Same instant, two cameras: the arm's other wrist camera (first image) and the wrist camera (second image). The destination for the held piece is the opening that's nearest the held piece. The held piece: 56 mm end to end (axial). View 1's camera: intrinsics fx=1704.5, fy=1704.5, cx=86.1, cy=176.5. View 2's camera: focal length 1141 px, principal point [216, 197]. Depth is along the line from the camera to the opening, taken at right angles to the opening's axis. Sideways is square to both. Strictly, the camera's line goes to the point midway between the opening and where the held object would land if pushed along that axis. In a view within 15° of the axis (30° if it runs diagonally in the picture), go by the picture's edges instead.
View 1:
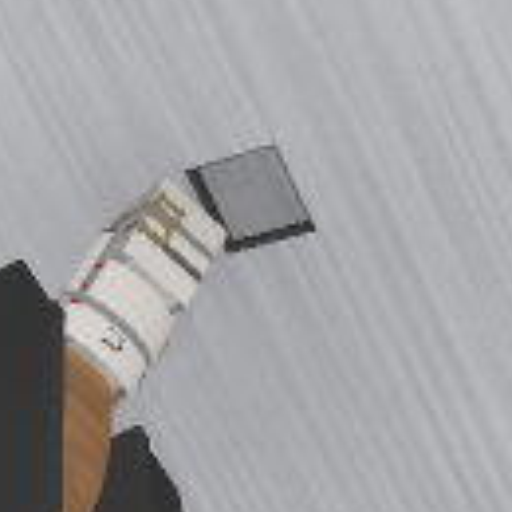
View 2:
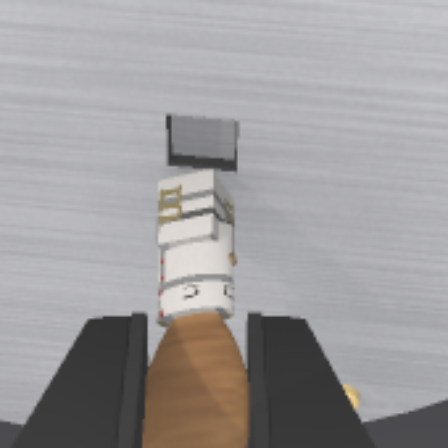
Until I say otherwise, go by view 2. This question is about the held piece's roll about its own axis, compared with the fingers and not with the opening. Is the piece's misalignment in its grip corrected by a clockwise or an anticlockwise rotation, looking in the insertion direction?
Clockwise
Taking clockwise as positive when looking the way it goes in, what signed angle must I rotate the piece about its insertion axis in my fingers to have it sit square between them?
21°
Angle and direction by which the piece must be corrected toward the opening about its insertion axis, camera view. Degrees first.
21° clockwise
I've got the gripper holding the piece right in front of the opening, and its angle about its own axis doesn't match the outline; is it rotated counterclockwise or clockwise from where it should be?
It's rotated 21° counterclockwise from where it should be.
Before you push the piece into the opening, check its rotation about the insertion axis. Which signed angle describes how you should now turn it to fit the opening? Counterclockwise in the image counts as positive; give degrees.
-21°
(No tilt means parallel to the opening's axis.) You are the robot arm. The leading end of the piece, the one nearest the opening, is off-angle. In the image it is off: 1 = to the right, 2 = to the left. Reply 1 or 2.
2
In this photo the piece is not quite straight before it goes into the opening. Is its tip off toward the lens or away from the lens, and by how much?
Toward the lens, 10°
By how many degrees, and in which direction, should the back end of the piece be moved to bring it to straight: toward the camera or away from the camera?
10°, toward the camera
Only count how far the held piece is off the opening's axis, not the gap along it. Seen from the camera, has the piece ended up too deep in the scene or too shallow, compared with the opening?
Too deep
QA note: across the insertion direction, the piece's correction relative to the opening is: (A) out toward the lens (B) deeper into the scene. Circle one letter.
A
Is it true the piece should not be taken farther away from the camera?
Yes
